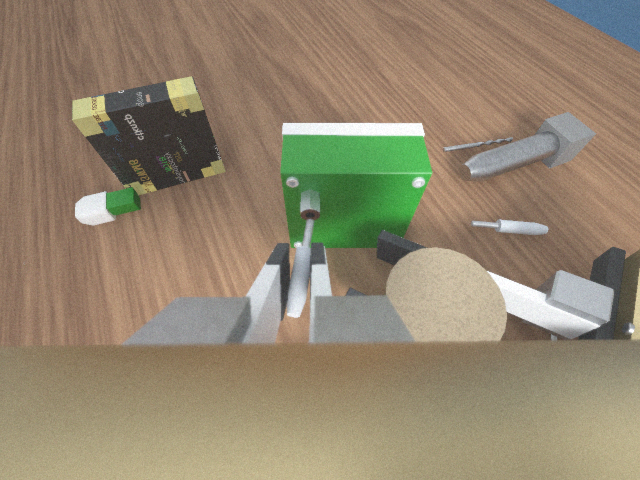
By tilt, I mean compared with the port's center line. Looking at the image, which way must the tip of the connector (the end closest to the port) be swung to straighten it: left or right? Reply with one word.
left
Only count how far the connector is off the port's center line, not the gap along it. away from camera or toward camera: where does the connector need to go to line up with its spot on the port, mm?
toward camera, 3.0 mm
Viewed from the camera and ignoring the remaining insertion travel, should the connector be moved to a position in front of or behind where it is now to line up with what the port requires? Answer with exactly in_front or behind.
in_front
